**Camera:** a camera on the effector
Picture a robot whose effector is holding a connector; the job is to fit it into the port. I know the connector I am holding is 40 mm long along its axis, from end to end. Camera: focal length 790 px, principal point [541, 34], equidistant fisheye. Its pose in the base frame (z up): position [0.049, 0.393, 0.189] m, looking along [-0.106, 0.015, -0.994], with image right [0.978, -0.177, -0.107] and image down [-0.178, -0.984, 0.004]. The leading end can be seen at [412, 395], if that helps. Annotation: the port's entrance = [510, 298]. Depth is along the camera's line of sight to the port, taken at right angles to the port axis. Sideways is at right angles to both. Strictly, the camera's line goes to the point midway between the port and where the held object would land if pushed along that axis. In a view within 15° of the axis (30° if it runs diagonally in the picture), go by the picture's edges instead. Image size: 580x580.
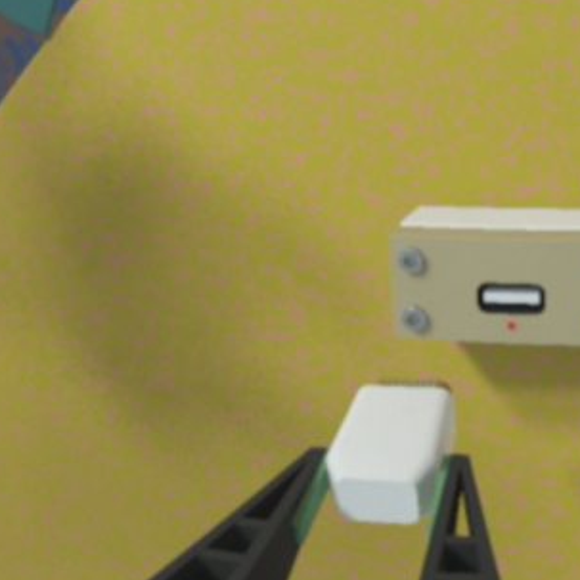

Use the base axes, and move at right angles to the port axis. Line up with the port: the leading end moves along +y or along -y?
+y
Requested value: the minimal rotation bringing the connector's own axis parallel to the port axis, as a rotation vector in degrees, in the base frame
[-1, -6, 0]
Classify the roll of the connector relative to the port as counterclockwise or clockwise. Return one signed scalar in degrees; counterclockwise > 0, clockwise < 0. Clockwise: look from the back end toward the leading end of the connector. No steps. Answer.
0.0
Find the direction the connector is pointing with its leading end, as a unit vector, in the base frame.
[-0.11, 0.02, -0.99]
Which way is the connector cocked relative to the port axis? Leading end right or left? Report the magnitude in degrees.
left, 5.9°
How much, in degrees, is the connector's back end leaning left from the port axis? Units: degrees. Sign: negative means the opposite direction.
-5.9
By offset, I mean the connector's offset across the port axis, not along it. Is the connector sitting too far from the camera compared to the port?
Yes
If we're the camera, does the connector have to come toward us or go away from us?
toward us
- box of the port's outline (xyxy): [476, 282, 545, 315]
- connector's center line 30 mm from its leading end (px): [387, 470]
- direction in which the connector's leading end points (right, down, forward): [-0.01, -0.01, 1.00]
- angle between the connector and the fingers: 0.0°
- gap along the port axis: 30.4 mm
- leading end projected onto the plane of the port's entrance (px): [445, 341]
